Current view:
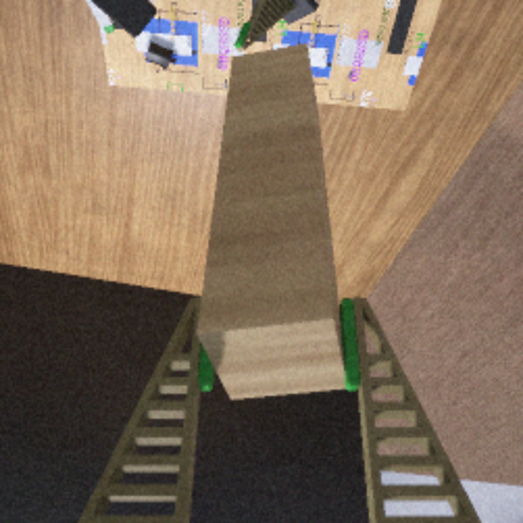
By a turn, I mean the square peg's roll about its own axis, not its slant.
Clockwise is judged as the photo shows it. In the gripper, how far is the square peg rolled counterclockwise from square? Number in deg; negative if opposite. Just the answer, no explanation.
11
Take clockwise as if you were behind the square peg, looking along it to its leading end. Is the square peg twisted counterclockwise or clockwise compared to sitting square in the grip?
Counterclockwise
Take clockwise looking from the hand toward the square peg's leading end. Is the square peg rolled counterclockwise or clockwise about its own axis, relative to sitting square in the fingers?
Counterclockwise
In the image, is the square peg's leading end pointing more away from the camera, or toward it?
Away
